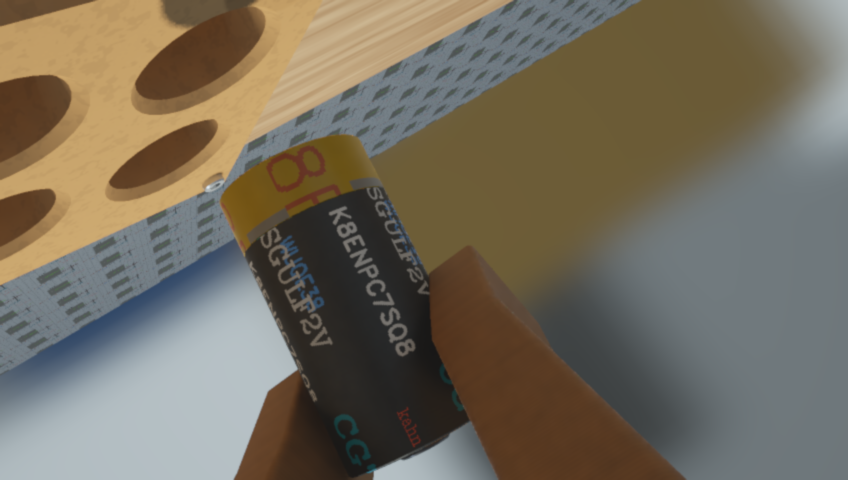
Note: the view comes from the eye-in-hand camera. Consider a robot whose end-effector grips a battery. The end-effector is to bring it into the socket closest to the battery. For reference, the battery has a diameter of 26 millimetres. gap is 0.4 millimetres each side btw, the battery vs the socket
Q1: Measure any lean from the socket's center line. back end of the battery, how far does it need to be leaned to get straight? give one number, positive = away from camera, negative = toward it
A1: +3°
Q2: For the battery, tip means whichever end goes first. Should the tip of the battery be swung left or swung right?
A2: It should be swung left.
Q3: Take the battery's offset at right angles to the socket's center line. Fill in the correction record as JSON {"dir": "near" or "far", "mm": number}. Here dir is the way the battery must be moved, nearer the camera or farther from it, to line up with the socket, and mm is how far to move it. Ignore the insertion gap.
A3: {"dir": "far", "mm": 7}
